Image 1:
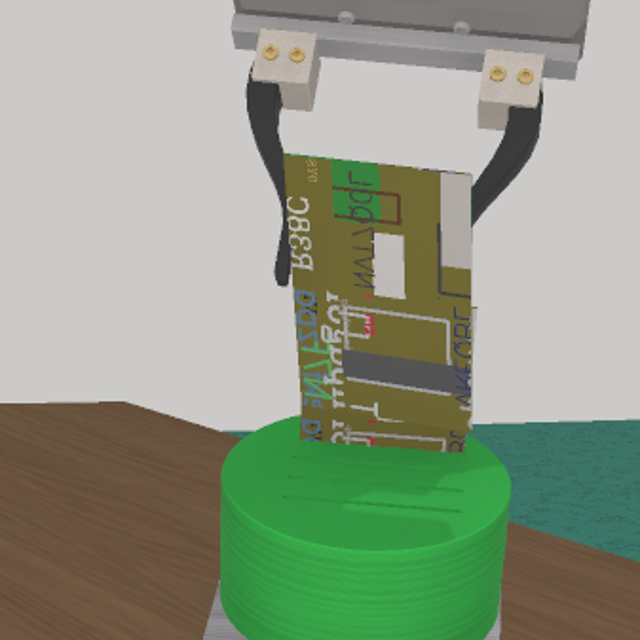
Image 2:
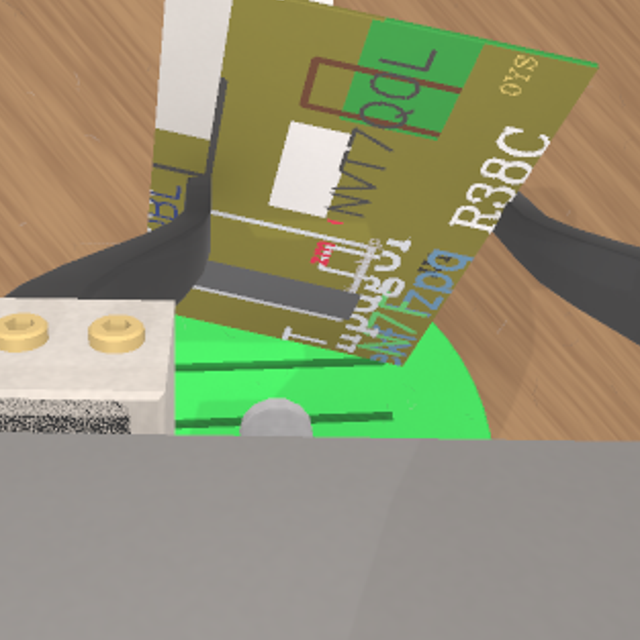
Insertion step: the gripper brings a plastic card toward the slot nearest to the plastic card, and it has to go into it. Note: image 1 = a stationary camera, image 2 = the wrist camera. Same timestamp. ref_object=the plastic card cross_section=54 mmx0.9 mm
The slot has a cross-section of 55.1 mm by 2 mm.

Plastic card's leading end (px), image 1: [385, 418]
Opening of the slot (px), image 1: [372, 503]
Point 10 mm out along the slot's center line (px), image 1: [374, 476]
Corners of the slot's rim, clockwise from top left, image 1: [285, 494], [461, 509], [460, 513], [284, 498]
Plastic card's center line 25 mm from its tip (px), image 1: [382, 349]
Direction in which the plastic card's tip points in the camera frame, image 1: [0.10, 0.80, 0.60]
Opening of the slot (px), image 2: [268, 364]
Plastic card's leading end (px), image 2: [271, 335]
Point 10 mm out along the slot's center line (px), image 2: [272, 351]
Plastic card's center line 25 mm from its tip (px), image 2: [293, 271]
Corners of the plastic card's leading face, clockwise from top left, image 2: [148, 305], [395, 361], [395, 365], [147, 309]
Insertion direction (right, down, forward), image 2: [-0.04, 0.47, 0.88]
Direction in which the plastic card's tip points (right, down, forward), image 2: [-0.11, 0.59, 0.80]
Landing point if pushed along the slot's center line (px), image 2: [259, 375]
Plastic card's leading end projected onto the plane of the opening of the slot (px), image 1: [380, 500]

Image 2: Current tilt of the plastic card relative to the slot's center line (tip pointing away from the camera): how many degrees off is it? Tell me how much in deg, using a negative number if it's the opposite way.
-9.1

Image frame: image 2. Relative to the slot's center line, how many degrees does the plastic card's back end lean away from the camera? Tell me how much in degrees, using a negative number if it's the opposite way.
9.1

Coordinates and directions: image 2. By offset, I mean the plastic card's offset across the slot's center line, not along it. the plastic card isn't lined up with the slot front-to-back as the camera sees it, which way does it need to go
back, away from the camera

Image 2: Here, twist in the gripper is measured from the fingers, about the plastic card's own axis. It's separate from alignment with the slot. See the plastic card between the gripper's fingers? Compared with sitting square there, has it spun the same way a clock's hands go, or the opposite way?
It has spun the same way as a clock's hands, by 10.5°.

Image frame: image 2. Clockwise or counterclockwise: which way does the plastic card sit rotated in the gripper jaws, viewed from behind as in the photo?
Clockwise

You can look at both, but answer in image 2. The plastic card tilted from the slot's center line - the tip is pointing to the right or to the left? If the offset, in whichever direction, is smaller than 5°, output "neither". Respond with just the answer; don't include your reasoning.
neither

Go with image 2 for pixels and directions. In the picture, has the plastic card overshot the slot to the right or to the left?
It has overshot to the left.

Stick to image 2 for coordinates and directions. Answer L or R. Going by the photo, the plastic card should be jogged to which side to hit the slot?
R

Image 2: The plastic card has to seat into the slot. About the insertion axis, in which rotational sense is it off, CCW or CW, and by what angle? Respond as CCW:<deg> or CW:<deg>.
CW:14.4

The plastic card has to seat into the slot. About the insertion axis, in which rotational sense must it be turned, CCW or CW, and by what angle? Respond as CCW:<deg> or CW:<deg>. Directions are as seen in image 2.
CCW:14.4
